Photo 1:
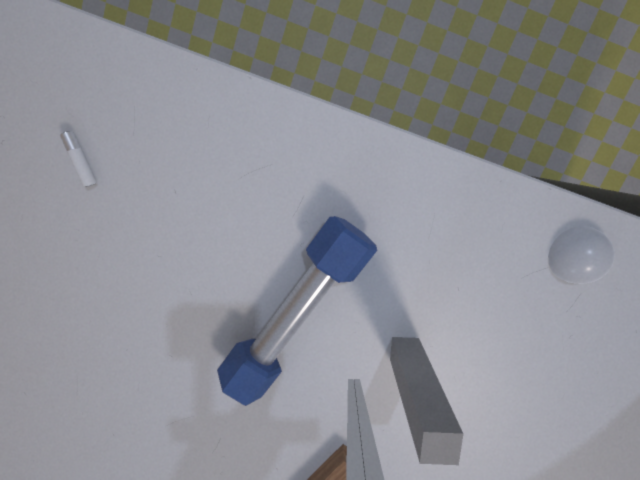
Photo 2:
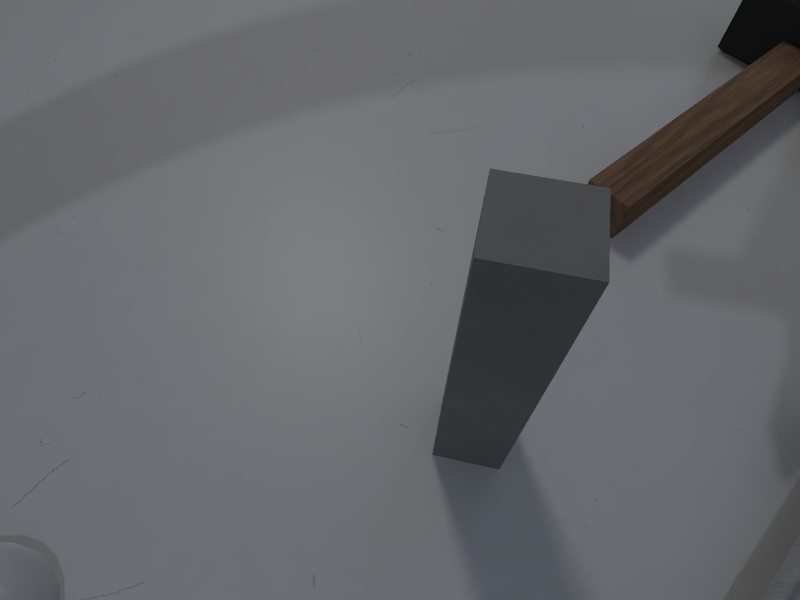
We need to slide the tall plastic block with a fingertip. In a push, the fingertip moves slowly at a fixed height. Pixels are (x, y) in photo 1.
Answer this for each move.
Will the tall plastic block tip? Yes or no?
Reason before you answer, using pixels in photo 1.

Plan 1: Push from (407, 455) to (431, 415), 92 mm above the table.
Center of mass: (419, 389)
The push is 92 mm up, and the edge of the base is 14 mm past the center of mass.
Tipping takes table friction over about 0.2, and most tables have more.
Answer: Yes
